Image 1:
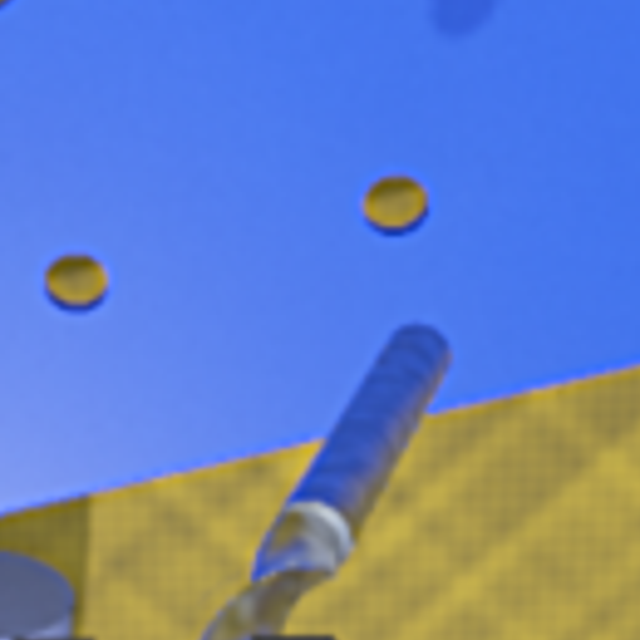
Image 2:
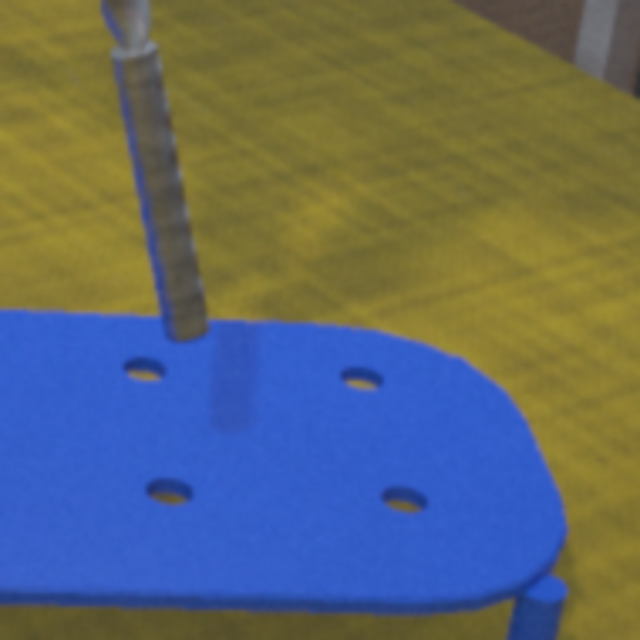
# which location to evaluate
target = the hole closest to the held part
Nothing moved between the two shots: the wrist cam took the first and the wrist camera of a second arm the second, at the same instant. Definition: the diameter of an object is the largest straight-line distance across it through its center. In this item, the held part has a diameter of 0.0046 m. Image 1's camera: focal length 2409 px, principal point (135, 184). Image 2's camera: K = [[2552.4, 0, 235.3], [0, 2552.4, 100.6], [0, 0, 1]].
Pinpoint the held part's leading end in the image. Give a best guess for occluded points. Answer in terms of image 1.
(419, 352)

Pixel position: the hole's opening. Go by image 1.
(395, 205)

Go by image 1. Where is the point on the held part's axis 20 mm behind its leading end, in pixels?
(351, 469)

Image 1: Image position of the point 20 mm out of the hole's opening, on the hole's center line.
(422, 315)

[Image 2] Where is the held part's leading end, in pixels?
(188, 335)

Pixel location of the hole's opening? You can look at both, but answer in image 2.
(169, 491)

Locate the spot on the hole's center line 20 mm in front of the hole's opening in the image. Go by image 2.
(193, 321)

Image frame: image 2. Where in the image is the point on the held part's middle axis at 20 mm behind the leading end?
(152, 147)

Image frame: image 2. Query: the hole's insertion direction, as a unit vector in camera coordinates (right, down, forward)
[-0.13, 0.91, 0.40]

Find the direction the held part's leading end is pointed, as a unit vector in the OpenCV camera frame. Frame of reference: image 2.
[0.17, 0.94, 0.30]

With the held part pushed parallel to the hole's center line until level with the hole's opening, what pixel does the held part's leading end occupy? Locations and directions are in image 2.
(165, 505)

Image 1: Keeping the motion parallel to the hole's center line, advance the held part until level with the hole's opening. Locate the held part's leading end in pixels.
(393, 239)

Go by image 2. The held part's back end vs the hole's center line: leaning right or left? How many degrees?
left, 17°

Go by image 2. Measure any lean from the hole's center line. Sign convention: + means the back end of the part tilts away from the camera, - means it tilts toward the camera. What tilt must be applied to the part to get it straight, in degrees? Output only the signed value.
-5

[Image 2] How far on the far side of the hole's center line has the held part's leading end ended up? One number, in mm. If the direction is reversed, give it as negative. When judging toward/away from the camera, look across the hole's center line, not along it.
-2.8

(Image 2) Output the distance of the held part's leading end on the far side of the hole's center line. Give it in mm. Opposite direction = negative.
-2.8
